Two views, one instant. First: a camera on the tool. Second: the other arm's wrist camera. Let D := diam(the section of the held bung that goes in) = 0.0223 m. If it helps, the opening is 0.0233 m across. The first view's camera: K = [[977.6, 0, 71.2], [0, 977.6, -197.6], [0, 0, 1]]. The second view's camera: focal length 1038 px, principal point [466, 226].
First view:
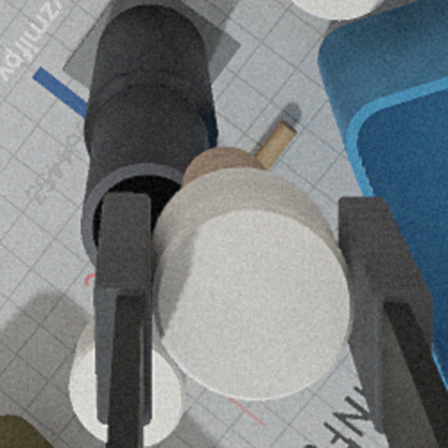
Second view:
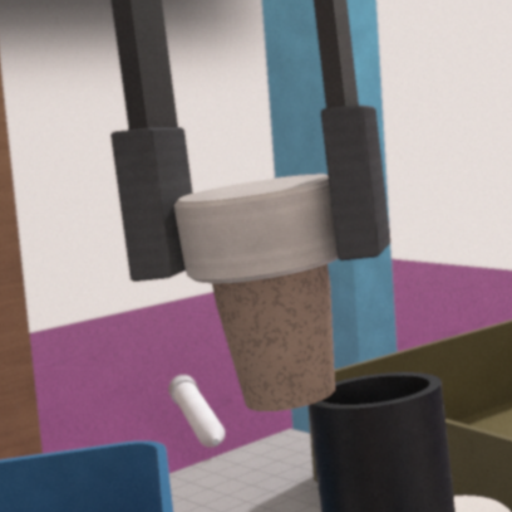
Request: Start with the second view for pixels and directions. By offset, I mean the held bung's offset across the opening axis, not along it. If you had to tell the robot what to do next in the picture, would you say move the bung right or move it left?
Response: I'd say move it right.

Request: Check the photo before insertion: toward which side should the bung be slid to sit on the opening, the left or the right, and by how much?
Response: The right, 17.0 mm

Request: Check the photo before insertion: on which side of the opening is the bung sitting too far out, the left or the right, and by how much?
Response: The left, 17.0 mm

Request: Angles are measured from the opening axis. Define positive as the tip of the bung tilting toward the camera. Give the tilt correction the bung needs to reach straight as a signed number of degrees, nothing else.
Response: 3

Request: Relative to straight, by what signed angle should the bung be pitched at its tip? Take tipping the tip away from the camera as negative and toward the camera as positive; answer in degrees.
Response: +3°

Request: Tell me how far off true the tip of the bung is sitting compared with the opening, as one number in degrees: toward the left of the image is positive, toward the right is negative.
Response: -2°

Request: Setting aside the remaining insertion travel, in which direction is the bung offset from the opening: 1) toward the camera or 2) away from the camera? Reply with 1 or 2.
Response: 1

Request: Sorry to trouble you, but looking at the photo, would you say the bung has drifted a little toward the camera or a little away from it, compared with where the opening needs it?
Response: toward

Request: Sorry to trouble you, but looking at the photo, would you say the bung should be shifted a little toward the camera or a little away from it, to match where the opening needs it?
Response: away
